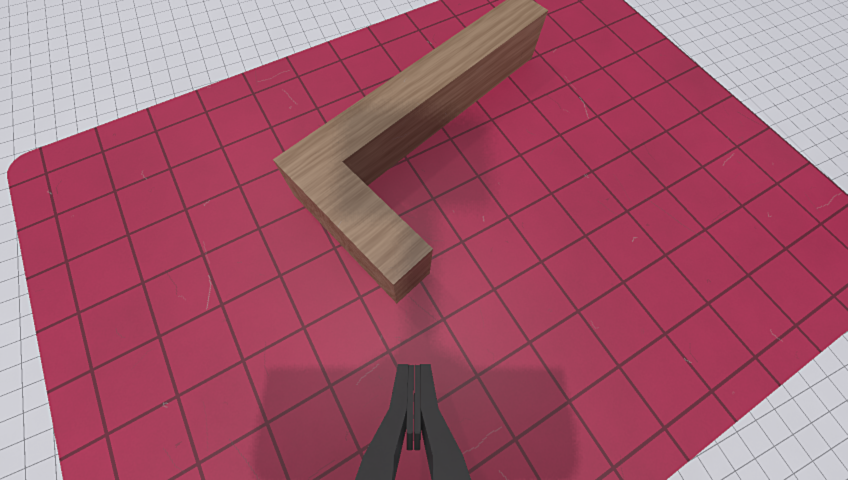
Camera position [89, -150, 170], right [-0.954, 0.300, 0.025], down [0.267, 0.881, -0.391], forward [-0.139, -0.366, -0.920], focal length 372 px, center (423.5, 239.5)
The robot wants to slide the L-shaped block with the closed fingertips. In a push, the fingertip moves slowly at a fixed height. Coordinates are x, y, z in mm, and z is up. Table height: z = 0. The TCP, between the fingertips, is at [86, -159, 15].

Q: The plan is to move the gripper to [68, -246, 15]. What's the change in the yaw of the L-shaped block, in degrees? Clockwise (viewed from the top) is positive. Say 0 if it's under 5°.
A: 7

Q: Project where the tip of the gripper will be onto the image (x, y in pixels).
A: [397, 179]

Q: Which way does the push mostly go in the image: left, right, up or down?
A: up

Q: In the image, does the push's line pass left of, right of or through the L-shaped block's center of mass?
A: Left of it
